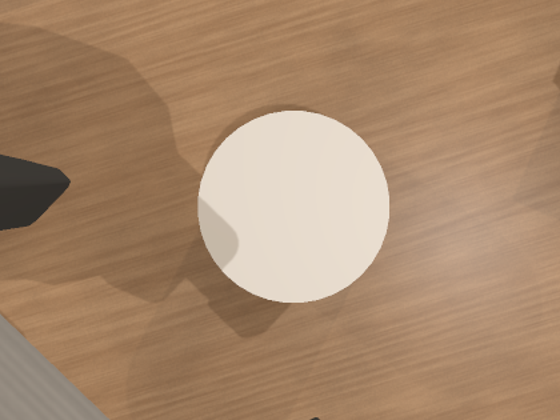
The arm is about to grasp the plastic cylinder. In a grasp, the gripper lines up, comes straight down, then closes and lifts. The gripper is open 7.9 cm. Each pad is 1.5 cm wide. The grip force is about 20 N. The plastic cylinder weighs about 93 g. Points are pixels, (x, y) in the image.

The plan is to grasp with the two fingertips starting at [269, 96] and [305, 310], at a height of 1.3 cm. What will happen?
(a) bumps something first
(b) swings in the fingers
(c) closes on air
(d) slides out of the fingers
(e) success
e
